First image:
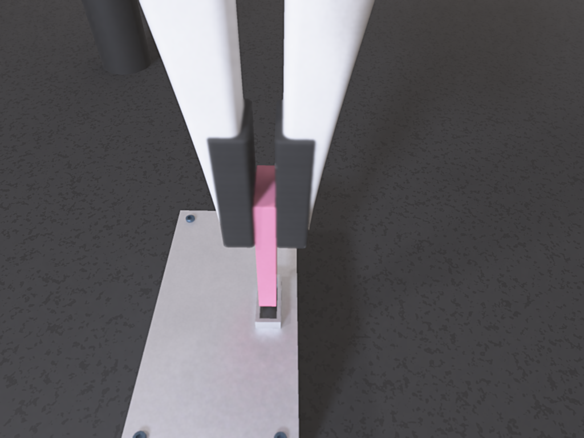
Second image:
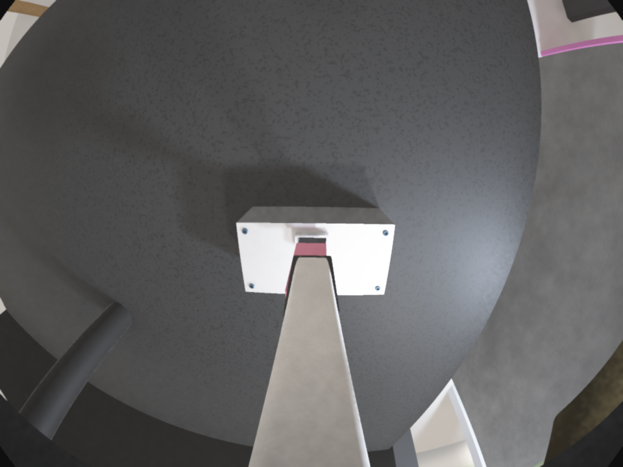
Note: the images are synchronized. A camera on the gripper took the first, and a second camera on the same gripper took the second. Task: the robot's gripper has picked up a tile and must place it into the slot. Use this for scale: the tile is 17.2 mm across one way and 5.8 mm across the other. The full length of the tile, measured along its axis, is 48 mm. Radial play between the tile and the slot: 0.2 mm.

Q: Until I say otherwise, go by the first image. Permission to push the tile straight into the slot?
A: Yes. It's lined up and straight, so guide it straight in.
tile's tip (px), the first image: (268, 285)
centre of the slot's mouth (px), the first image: (268, 297)
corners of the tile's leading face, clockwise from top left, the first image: (261, 265), (277, 265), (276, 306), (259, 306)
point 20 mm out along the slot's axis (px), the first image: (267, 264)
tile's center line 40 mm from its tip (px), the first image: (266, 205)
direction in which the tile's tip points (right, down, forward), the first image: [-0.02, 0.69, 0.73]
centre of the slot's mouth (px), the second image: (311, 242)
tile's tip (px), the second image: (311, 247)
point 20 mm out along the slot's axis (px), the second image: (310, 257)
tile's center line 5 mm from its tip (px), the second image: (310, 251)
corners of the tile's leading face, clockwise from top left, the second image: (296, 242), (326, 243), (326, 252), (296, 251)
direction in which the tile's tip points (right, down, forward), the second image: [0.04, -0.36, 0.93]
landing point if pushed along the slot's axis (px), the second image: (311, 242)
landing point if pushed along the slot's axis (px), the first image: (268, 297)

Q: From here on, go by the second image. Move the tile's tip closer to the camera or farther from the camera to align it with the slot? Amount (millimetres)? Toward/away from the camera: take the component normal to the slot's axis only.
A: 0.0 mm
